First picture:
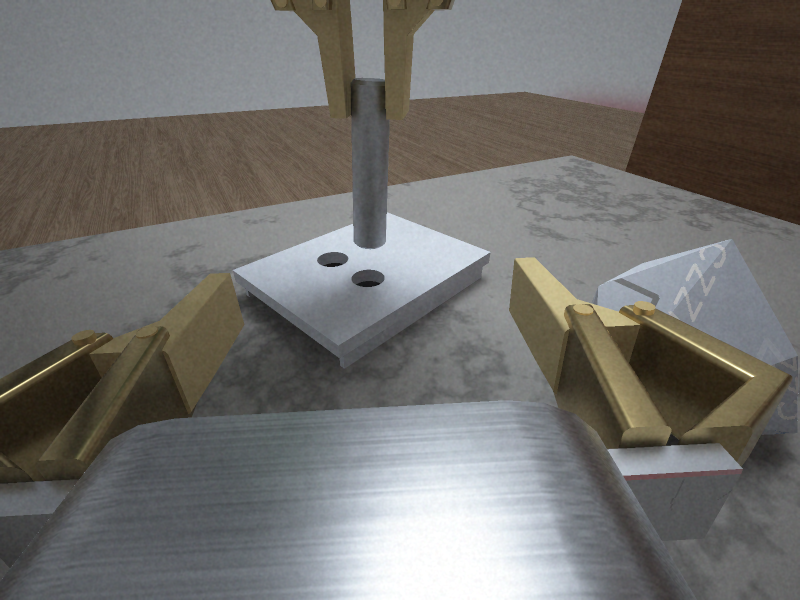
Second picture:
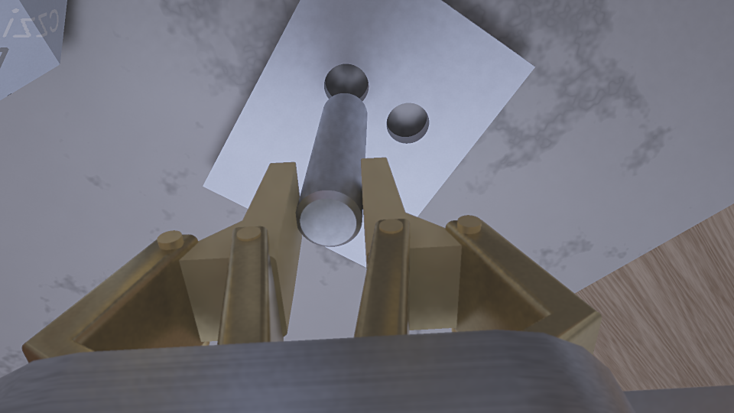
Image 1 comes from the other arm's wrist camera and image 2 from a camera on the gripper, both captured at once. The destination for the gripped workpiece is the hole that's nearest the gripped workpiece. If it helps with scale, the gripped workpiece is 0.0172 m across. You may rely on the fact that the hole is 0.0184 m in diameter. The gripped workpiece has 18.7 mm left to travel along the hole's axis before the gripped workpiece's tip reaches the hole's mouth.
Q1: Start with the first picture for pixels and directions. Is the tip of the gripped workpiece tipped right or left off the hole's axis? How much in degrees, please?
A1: 2° left

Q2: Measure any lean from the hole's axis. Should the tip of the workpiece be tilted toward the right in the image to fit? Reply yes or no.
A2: yes

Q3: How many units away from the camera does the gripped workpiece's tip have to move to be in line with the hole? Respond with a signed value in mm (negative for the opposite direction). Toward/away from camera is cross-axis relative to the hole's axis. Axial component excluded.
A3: -5

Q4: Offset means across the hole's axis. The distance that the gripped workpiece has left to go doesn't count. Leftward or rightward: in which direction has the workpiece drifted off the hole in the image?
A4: Rightward

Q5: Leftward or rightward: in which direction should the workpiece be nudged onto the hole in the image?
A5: Leftward
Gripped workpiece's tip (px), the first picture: (369, 243)
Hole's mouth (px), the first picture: (368, 278)
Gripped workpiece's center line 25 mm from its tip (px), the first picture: (370, 197)
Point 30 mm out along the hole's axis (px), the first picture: (365, 227)
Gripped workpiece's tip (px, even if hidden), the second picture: (345, 113)
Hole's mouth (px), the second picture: (346, 86)
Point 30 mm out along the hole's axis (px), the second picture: (344, 110)
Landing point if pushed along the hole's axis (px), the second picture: (346, 98)
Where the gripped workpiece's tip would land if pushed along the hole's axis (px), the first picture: (370, 273)

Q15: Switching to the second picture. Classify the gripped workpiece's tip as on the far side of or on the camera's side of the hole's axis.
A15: Far side

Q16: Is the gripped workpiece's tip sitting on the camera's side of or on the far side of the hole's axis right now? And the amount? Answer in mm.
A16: 5 mm to the far side
